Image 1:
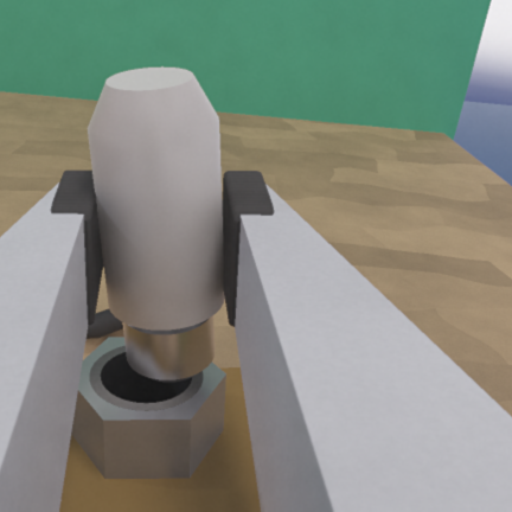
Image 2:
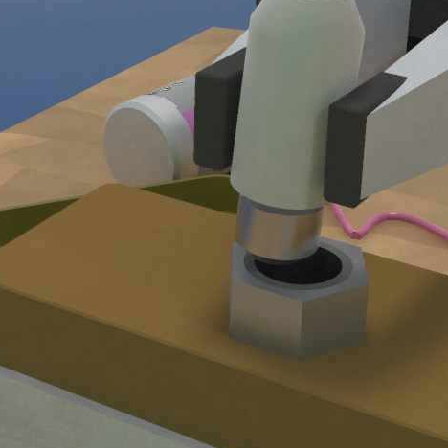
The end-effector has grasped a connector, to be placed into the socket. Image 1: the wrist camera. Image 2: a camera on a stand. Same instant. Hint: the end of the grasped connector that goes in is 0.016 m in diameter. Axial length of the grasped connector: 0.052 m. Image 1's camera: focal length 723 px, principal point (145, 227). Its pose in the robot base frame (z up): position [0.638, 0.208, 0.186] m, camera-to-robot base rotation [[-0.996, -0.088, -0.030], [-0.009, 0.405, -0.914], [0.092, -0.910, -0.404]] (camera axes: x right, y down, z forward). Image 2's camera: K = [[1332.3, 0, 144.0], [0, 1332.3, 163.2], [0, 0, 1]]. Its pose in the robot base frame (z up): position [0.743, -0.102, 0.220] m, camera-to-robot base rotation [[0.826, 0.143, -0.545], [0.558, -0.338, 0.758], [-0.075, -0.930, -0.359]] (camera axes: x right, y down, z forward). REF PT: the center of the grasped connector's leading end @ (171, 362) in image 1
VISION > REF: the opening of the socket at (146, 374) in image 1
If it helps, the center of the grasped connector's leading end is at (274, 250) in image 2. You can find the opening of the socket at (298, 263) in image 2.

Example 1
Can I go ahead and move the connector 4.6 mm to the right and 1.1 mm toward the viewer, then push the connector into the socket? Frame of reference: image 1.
No. That move goes the wrong way. Swing the connector's tail end 4 degrees to the right and 2 degrees away from the viewer, pivoting on its tip. Shift the connector 4.6 mm to the left and 1.1 mm toward the viewer. Then push it straight in.
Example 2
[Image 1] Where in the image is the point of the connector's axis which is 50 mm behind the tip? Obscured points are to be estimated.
(150, 93)
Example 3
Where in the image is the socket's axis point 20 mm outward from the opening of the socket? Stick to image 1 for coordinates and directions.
(146, 276)
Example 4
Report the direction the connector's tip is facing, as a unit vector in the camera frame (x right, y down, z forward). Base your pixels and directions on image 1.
[0.08, 0.90, 0.44]
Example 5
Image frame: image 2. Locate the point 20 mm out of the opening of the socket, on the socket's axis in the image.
(303, 167)
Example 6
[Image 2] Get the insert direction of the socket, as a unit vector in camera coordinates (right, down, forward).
[0.00, 0.91, 0.41]
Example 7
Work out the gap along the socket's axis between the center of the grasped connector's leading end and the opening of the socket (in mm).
1.8 mm
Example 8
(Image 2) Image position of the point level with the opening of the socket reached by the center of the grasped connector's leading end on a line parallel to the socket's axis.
(274, 259)
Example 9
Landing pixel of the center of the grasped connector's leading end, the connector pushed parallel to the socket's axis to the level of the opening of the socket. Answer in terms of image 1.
(171, 371)
